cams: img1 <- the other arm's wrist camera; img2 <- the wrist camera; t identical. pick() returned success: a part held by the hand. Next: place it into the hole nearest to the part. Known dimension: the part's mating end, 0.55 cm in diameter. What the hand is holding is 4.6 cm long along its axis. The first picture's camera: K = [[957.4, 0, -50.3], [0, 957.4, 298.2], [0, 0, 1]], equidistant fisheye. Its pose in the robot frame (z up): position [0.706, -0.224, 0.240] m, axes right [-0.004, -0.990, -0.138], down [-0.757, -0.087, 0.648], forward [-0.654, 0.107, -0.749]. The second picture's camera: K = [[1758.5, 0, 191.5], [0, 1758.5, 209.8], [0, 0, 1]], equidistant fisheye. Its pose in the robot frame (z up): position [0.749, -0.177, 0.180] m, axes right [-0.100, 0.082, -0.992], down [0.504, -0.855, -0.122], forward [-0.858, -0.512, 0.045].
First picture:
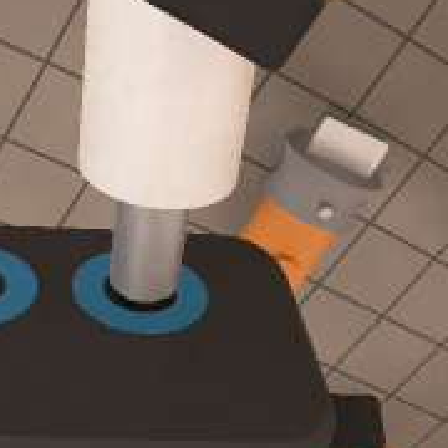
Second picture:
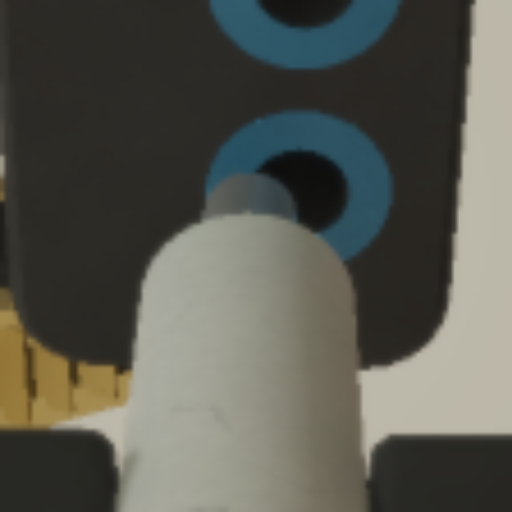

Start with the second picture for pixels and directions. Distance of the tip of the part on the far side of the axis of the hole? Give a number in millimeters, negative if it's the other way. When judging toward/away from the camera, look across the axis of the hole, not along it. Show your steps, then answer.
The second picture: tip at x=250, y=206, hole at x=298, y=193
The first picture: tip at x=142, y=287, hole at x=140, y=290
Let g be the gap along the axis, d the offset away from the second picture's camera, and s the offset to the right in the second picture
s ≈ -3.0 mm
In the second picture it looks 0.7 mm out along the axis: 0.5 g + 0.86 d + 0.02 s = 0.7
In the first picture it looks 0.2 mm out along the axis: 0.81 g + 0.13 d + 0.57 s = 0.2
Solving: g = 2.4 mm, d = -0.5 mm
Answer: -0.5
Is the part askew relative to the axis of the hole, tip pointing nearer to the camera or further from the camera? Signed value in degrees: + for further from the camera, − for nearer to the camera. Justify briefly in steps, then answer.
Tip at x=250, y=206
20 mm back along its center line: x=245, y=402
If it were straight, that would be at x=247, y=407
The difference has a component of 4.4 px nearer to the camera
At about 15.73 px/mm, that's 4.4 / 15.73 = 0.3 mm
Its rear end leans asin(0.3 / 20) = 1° that way, so its tip points further from the camera
Answer: +1
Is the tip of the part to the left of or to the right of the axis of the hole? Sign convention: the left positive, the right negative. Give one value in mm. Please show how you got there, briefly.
Tip at x=250, y=206, hole at x=298, y=193
Gap along the axis ≈ 2.4 mm
Pushed straight in, it lands at x=250, y=186
Its miss has a component of 48.1 px to the left
Scale that way ≈ 16.26 px/mm
Offset = 48.1 / 16.26 = 3.0 mm
Answer: +3.0
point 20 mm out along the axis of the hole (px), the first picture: x=170, y=67
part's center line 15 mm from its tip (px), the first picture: x=163, y=117
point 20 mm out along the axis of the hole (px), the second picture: x=305, y=387
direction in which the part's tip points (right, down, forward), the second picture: [0.04, -0.50, 0.87]
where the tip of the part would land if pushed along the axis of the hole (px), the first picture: x=138, y=311
